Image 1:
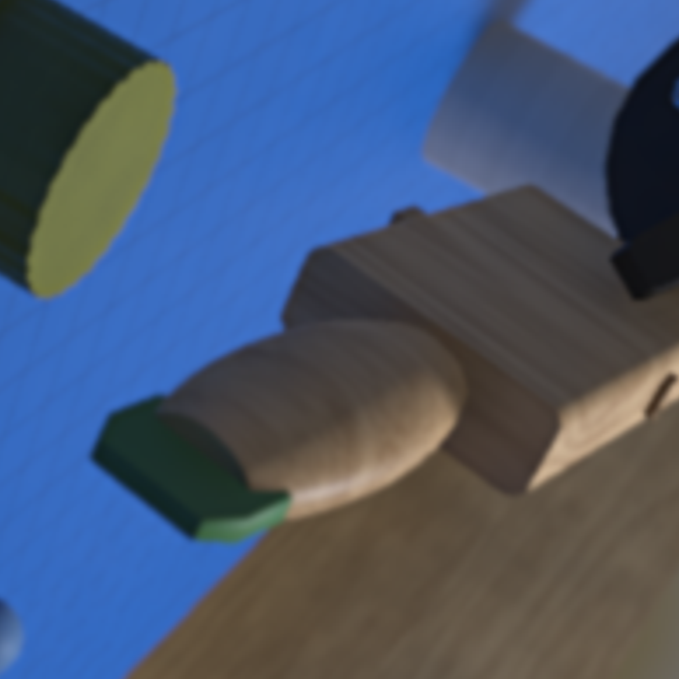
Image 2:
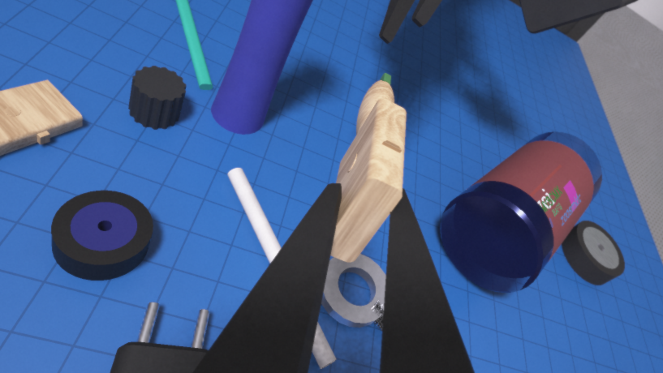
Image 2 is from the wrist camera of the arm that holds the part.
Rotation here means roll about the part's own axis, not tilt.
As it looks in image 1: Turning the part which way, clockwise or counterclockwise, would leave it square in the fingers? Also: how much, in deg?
Clockwise, 27°
